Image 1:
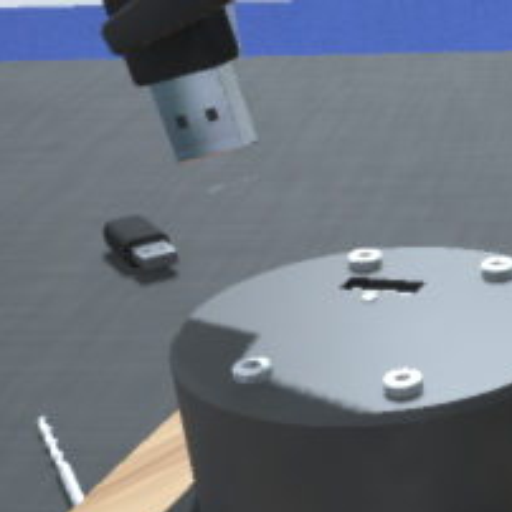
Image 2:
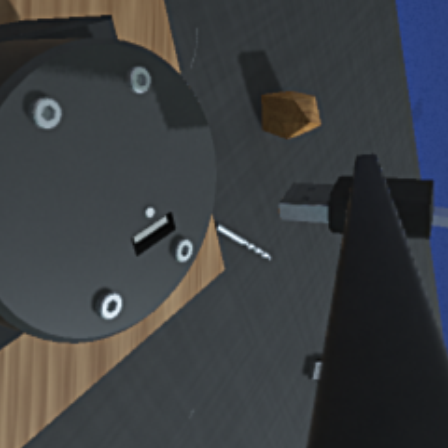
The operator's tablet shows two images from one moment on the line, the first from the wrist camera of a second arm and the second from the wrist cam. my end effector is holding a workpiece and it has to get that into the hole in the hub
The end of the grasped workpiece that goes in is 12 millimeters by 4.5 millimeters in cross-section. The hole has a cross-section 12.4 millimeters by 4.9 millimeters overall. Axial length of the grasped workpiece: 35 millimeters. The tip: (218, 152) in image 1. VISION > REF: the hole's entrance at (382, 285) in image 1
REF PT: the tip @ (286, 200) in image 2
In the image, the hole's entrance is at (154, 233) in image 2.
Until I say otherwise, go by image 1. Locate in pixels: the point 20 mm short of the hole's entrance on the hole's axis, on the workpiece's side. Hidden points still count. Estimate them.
(366, 154)

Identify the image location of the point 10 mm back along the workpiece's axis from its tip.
(193, 85)

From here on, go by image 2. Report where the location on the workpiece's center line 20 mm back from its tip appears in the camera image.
(368, 205)

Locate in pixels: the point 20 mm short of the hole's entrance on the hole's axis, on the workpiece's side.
(227, 246)

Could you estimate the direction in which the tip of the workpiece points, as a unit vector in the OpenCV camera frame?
[-0.98, -0.04, 0.21]

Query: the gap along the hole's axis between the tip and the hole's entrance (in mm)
18.5

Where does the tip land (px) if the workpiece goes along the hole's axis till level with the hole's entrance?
(225, 192)

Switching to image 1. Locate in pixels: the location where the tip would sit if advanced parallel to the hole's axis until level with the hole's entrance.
(238, 270)

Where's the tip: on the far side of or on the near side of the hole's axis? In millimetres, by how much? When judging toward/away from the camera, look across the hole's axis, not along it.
12.9 mm to the far side

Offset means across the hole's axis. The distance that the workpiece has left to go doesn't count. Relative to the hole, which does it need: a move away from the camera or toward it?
toward

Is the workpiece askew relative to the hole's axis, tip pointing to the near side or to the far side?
near side

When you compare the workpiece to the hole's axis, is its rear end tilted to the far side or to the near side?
far side

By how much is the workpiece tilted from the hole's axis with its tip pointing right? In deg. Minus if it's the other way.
11

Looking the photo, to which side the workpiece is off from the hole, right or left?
Left

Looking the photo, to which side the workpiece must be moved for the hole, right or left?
Right

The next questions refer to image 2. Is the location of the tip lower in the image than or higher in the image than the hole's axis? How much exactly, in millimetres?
12.0 mm higher

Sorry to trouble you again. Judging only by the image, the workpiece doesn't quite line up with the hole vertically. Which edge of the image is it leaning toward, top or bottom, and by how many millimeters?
Top, 12.0 mm

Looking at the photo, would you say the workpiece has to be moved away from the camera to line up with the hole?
No

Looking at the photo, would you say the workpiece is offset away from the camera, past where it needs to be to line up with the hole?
Yes

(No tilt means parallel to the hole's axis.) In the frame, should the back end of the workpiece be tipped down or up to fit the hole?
down

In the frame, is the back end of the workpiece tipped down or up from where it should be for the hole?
up
